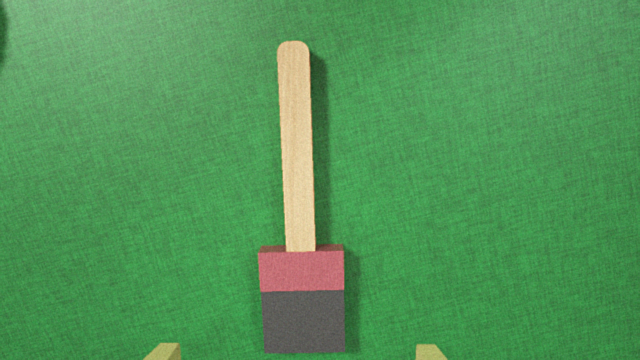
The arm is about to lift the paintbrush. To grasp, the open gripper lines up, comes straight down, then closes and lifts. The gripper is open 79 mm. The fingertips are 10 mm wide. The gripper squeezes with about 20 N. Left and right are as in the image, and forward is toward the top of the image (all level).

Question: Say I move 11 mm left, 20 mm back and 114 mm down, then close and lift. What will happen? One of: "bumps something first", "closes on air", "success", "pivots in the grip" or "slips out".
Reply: success
